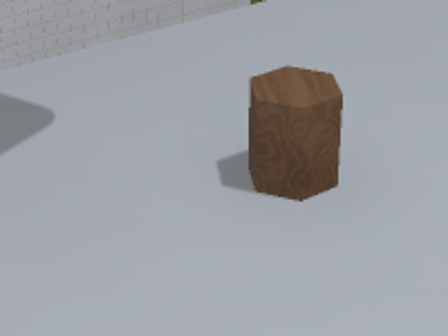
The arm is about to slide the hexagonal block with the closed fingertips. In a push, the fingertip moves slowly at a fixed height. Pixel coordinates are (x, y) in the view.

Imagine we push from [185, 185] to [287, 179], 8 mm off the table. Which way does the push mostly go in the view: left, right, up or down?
right

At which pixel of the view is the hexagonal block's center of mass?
[293, 132]

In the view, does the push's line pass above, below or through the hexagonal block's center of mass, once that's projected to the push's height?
Below it

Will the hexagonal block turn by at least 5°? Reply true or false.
true
